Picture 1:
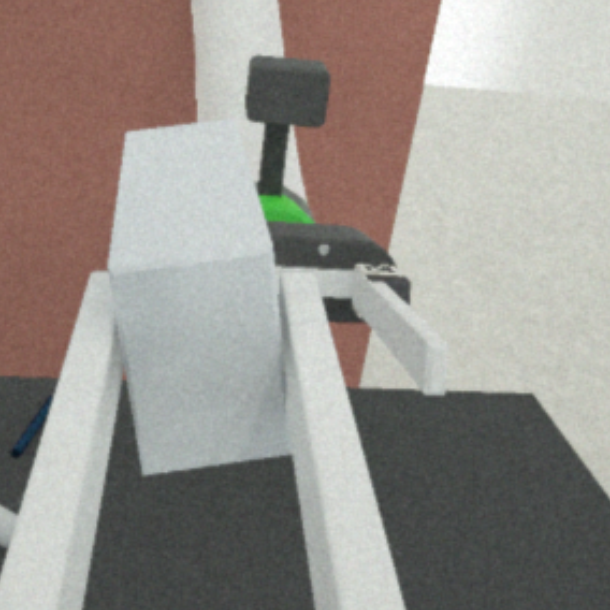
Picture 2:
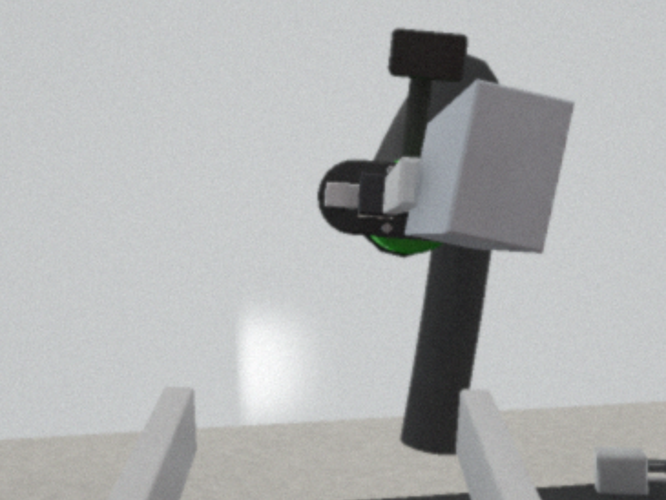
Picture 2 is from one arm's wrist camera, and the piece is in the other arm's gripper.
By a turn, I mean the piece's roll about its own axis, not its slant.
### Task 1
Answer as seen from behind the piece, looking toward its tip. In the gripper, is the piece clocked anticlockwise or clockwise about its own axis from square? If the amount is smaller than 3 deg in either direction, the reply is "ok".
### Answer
anticlockwise
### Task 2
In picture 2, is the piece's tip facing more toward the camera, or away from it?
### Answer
toward
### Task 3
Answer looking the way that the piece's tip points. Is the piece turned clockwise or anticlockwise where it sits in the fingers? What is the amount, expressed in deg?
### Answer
anticlockwise, 7.3 deg
